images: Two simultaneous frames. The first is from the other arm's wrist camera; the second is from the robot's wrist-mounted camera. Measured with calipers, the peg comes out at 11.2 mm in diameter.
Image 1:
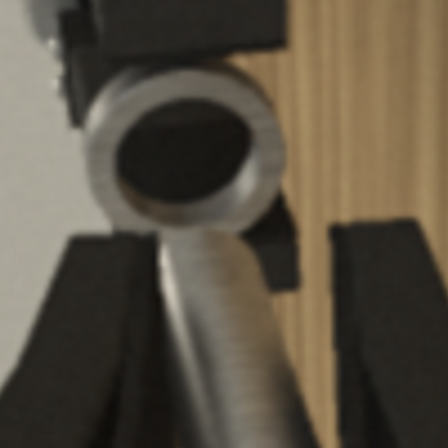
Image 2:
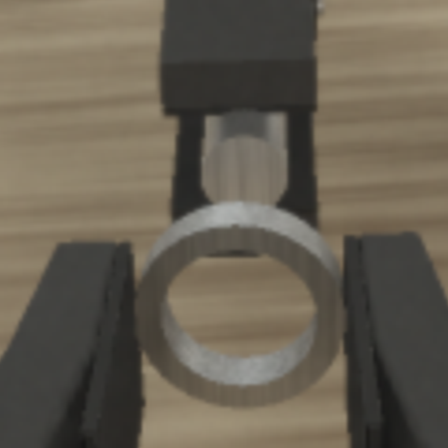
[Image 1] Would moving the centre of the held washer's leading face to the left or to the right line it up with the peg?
left
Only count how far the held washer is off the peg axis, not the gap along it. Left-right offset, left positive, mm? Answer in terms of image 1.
-2 mm
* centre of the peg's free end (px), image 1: (203, 279)
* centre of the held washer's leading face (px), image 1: (187, 163)
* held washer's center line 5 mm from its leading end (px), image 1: (182, 144)
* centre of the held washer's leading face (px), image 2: (242, 293)
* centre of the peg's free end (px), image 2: (244, 176)
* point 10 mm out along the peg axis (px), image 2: (243, 209)
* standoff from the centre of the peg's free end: 28 mm
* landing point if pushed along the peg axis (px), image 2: (245, 188)
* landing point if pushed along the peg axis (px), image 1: (221, 277)
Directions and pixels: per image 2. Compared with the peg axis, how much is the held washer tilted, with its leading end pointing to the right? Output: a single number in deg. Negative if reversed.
3
